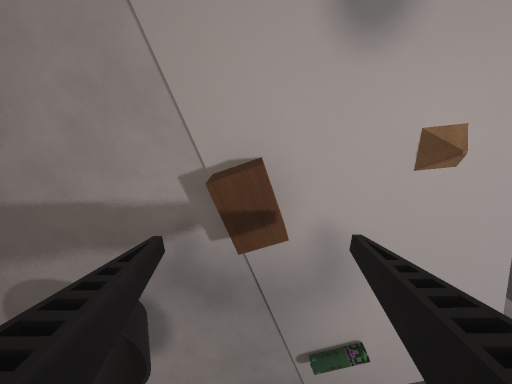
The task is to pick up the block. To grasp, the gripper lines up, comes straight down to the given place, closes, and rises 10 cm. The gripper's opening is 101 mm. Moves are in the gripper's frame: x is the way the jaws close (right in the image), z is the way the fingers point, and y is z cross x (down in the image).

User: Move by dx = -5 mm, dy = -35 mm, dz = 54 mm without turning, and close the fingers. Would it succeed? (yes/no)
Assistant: no

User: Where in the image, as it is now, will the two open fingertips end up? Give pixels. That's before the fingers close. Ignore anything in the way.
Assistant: [180, 158] and [318, 157]

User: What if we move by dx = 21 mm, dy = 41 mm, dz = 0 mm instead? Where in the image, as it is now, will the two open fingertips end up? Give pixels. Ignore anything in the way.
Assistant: [209, 298] and [373, 297]

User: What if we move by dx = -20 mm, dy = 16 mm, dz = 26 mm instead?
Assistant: [155, 241] and [300, 239]

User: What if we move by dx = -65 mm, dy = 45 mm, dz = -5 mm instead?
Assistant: [65, 312] and [233, 311]

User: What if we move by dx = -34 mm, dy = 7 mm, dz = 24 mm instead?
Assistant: [130, 230] and [281, 229]

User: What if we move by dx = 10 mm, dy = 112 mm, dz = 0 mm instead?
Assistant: [204, 368] and [339, 367]

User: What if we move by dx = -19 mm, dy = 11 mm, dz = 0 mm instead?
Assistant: [132, 259] and [313, 258]

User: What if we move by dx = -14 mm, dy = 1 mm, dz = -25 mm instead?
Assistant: [105, 281] and [343, 280]

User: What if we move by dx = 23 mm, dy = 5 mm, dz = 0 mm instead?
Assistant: [207, 251] and [391, 249]
